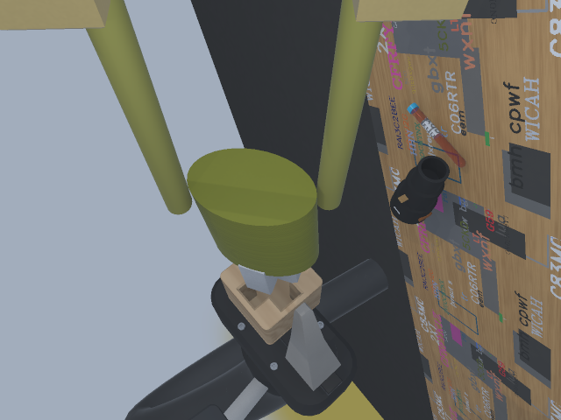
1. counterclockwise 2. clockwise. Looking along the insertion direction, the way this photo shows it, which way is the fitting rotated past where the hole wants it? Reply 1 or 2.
1
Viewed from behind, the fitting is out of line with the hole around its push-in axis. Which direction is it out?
Counterclockwise
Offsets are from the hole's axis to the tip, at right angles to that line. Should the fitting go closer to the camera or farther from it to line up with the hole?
Farther
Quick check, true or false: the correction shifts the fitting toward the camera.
False
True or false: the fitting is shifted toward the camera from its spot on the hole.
True
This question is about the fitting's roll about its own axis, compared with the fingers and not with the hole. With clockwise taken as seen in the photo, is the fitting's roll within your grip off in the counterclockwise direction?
No
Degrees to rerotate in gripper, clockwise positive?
-23°
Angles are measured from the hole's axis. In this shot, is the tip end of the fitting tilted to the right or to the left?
It's tilted to the right.
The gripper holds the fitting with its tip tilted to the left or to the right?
The tip is tilted to the right.
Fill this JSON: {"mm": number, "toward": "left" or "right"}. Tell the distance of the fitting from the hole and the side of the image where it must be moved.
{"mm": 1.4, "toward": "left"}
